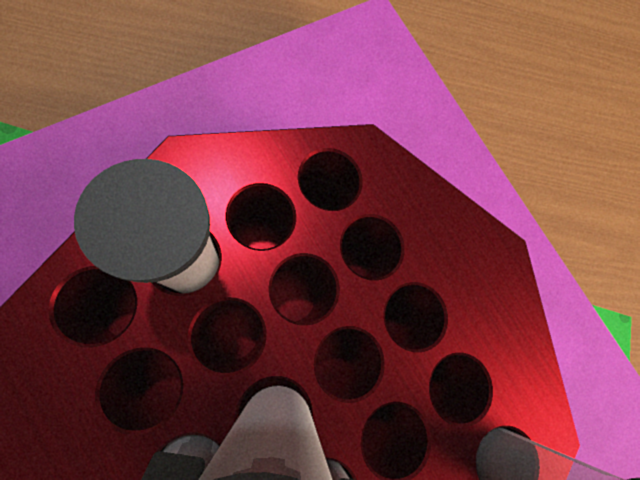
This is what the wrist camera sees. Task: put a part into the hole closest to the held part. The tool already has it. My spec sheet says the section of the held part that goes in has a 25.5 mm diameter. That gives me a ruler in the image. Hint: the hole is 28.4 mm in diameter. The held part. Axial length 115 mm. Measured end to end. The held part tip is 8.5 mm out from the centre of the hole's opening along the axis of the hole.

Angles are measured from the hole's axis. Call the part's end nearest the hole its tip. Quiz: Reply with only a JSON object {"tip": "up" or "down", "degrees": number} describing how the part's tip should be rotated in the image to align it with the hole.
{"tip": "up", "degrees": 3.3}
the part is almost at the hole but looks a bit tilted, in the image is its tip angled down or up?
its tip is angled down.
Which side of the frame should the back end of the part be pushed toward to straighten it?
Right
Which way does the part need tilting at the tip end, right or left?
Left
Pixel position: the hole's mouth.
(274, 417)
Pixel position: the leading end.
(276, 422)
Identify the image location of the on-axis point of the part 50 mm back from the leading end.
(271, 464)
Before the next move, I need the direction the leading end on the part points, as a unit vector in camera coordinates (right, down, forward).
[-0.08, 0.27, 0.96]
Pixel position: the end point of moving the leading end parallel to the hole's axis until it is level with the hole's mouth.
(274, 417)
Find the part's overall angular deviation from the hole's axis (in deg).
7.2°
